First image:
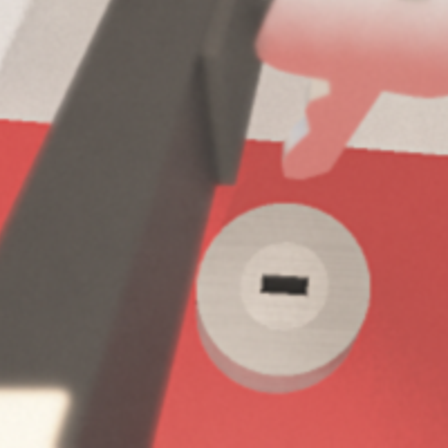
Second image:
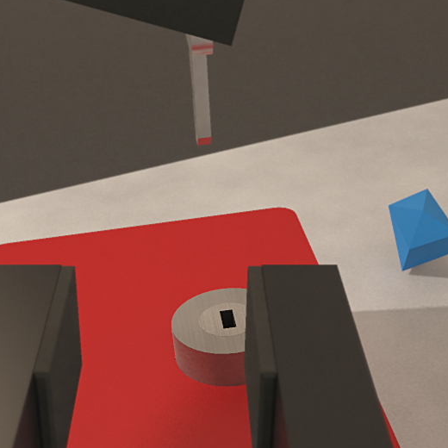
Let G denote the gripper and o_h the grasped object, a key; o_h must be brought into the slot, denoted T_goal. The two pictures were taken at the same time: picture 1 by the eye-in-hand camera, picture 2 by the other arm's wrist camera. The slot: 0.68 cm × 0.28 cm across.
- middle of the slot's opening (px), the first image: (284, 285)
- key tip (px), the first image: (293, 167)
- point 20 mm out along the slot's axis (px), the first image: (296, 229)
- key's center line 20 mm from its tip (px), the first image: (347, 80)
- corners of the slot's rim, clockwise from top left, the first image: (261, 273), (309, 276), (307, 296), (259, 293)
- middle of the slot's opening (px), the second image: (227, 319)
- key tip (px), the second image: (203, 141)
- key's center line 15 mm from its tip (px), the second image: (198, 72)
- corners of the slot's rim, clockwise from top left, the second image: (219, 311), (232, 309), (236, 327), (223, 328)
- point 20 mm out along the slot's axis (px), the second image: (220, 238)
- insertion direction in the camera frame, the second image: [0.10, 0.86, 0.51]
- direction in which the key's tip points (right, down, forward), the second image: [0.07, 0.75, 0.65]
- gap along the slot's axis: 40.5 mm
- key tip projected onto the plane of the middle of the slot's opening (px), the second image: (220, 315)
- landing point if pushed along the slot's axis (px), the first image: (270, 294)
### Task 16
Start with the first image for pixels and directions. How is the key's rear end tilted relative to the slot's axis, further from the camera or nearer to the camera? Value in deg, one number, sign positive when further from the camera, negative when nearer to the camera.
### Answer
1.9
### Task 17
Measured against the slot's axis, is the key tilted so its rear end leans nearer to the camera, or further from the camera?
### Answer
further
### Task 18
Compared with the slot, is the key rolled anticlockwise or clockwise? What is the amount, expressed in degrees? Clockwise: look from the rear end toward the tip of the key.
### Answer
0.0 degrees
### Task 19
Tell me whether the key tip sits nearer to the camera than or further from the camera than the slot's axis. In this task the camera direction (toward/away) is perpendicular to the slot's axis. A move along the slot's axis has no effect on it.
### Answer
nearer
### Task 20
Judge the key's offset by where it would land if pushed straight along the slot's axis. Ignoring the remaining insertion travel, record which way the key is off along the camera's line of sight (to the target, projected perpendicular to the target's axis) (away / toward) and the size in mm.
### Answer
Toward, 1.6 mm
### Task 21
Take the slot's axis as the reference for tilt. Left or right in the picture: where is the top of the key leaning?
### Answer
Right
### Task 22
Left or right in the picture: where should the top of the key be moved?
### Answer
Left
